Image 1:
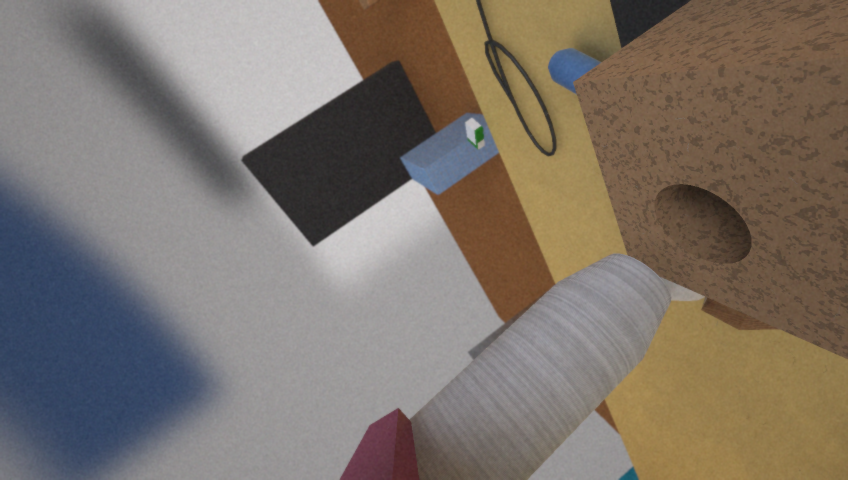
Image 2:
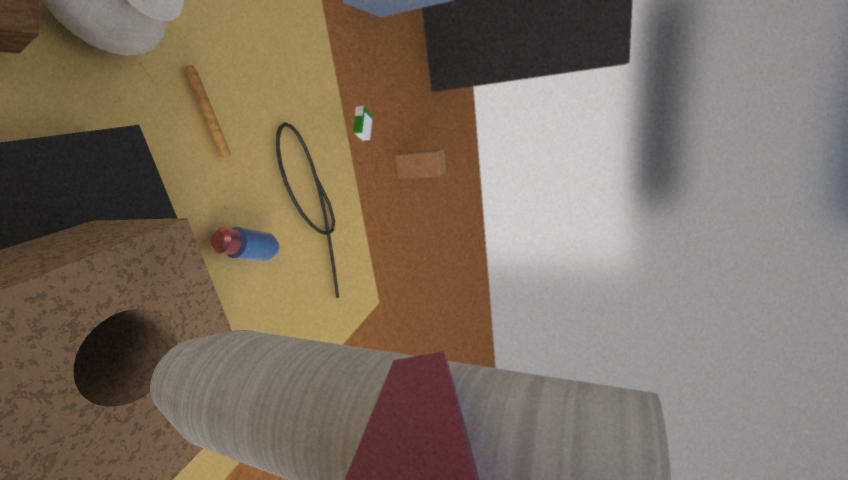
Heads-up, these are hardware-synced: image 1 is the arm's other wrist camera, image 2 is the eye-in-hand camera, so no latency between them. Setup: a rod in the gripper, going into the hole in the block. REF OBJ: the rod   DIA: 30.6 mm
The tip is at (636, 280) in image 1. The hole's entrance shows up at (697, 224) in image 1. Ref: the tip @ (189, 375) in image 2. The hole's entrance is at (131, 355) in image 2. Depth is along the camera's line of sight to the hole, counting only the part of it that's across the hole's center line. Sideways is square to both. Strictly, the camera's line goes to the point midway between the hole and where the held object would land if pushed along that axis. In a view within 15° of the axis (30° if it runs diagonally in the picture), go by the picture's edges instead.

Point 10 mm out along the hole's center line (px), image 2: (151, 359)

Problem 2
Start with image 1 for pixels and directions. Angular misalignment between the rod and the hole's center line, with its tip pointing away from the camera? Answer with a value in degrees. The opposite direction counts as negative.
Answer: 2

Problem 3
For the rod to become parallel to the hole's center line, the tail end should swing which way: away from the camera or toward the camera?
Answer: Away
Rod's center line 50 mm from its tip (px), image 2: (318, 408)
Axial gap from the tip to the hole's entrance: 29.9 mm
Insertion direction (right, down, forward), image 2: [-0.94, 0.00, 0.34]
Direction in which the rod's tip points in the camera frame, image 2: [-0.90, 0.00, 0.43]

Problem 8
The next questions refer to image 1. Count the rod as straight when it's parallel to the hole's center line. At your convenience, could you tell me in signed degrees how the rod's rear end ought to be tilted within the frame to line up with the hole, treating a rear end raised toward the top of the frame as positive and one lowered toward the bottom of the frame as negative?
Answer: +5°

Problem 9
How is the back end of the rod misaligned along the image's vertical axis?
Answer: Tilted down
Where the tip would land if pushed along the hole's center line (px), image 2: (123, 364)

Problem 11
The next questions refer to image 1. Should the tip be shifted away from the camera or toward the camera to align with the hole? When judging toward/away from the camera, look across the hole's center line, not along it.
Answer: Away

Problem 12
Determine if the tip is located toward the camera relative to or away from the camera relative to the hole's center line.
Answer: Toward
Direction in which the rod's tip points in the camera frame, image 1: [0.76, -0.62, 0.18]
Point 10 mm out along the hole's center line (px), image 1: (675, 242)
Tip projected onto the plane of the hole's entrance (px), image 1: (706, 224)
